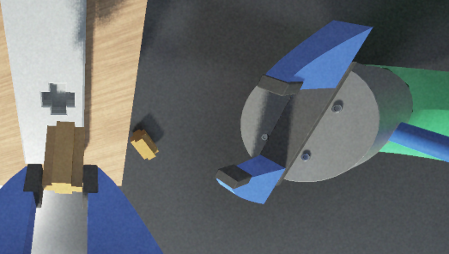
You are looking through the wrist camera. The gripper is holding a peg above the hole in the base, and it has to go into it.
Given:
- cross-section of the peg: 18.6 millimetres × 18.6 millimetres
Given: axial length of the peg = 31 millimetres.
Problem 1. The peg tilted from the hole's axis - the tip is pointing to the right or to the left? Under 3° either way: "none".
none
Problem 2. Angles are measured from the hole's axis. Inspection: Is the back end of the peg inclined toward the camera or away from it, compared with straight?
The back end is inclined 31° away from the camera.
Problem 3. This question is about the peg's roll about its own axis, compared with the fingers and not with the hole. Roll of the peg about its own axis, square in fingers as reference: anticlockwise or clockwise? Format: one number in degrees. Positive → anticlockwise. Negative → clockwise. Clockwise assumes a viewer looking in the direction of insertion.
0
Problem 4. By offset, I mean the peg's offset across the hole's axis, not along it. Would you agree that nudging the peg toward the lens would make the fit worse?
No
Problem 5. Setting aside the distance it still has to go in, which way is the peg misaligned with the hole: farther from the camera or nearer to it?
Farther
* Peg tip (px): [66, 130]
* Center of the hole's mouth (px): [58, 99]
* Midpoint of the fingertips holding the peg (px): [63, 173]
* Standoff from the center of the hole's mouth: 0.0294 m
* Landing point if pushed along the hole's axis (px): [68, 102]
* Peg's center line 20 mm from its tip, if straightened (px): [65, 154]
